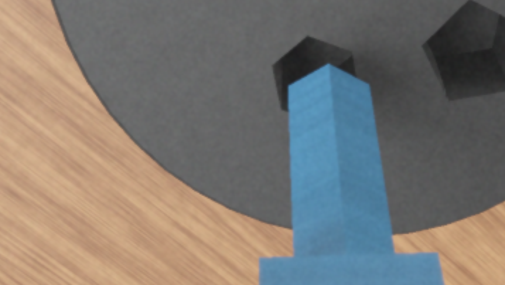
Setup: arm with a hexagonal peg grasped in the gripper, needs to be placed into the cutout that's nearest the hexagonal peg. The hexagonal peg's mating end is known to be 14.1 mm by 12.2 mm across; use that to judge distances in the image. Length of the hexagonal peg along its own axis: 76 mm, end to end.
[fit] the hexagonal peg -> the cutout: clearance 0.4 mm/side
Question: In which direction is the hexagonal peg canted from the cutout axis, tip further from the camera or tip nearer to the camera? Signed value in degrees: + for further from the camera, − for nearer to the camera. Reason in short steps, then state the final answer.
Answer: Tip at (328, 106)
30 mm back along its center line: (338, 214)
If it were straight, that would be at (333, 188)
The difference has a component of 26.9 px further from the camera
At about 6.97 px/mm, that's 26.9 / 6.97 = 3.9 mm
Its tail end leans asin(3.9 / 30) = 7° that way, so its tip points nearer to the camera
So: -7
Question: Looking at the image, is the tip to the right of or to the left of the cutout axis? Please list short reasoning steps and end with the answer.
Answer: Tip at (328, 106), cutout at (316, 81)
Gap along the axis ≈ 11.2 mm
Pushed straight in, it lands at (327, 82)
Its miss has a component of 11.4 px to the right
Scale that way ≈ 6.2 px/mm
Offset = 11.4 / 6.2 = 1.8 mm
So: right
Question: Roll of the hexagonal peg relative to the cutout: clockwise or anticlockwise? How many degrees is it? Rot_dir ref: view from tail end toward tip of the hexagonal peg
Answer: clockwise, 9°
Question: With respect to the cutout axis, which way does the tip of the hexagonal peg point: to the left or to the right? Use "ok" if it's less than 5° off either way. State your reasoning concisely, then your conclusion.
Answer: Tip at (328, 106)
30 mm back along its center line: (338, 214)
If it were straight, that would be at (333, 188)
The difference has a component of 3.8 px to the right
At about 7.64 px/mm, that's 3.8 / 7.64 = 0.5 mm
Its tail end leans asin(0.5 / 30) = 1° that way, so its tip points to the left
So: ok
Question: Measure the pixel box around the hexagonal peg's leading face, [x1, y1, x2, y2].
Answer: [288, 66, 369, 145]
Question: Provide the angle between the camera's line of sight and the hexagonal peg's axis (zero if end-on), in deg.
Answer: 28°
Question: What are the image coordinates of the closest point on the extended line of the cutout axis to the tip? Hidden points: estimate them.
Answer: (316, 105)
